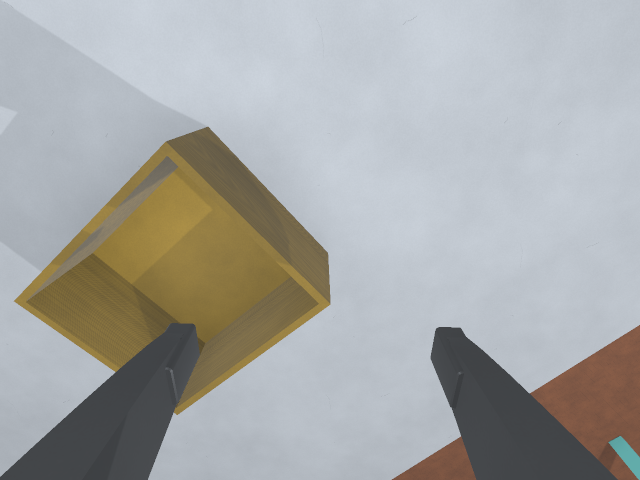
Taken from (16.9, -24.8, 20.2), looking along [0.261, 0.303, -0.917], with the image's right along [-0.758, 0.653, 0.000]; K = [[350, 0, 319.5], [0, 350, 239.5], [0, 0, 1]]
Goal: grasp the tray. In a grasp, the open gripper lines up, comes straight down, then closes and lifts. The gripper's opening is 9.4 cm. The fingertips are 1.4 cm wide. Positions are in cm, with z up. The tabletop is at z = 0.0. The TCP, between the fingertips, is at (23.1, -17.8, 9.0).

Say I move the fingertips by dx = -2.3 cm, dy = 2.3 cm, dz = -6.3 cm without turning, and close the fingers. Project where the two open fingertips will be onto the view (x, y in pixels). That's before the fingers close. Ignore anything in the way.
(291, 270) and (456, 273)

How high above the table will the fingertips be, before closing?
2.7 cm

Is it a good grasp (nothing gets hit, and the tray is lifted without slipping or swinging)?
Yes

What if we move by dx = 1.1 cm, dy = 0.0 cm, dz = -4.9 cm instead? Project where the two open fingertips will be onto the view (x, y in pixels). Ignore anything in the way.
(213, 290) and (388, 293)

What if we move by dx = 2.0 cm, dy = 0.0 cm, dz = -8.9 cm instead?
(221, 264) and (366, 267)

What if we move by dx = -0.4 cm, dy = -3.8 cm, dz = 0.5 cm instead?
(118, 279) and (386, 283)
